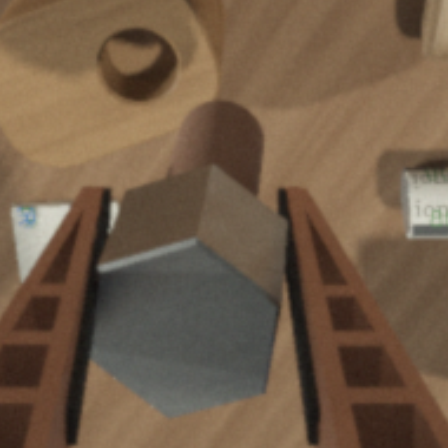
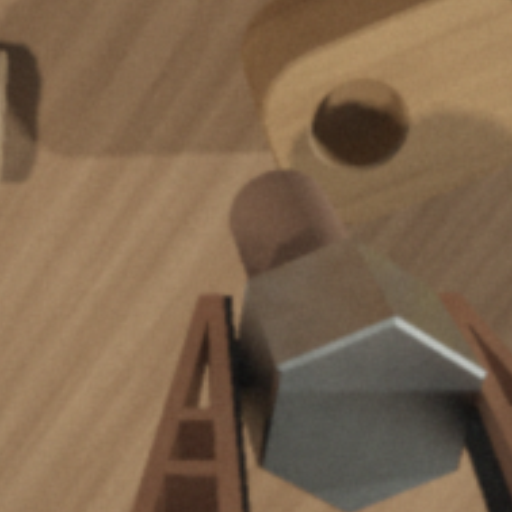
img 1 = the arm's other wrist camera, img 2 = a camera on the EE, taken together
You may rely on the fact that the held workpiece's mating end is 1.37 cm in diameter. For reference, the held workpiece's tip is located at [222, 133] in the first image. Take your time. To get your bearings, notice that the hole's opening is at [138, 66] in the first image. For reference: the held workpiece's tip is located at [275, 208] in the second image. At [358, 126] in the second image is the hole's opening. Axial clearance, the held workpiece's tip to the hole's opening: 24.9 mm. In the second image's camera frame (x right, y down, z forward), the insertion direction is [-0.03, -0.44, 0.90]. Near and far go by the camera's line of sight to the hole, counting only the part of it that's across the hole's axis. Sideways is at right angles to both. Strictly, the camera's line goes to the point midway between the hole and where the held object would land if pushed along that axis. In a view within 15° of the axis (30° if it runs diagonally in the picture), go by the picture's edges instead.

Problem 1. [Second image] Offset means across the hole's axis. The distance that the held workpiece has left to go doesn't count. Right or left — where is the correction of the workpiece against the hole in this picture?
Right
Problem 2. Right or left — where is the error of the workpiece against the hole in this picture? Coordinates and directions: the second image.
Left
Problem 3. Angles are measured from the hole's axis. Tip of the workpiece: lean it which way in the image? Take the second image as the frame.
Right
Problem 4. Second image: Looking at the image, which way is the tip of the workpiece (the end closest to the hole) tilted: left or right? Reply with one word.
left
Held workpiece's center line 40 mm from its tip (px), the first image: [188, 298]
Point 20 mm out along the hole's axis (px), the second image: [388, 184]
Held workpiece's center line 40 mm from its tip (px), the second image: [355, 386]
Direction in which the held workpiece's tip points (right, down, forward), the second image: [-0.10, -0.44, 0.89]
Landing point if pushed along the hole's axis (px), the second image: [253, 133]
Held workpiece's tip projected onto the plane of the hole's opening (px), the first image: [227, 67]
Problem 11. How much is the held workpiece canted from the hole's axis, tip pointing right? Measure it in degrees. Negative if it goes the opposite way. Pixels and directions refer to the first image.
4
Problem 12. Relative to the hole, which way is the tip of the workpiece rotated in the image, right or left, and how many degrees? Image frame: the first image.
Right, 4 degrees
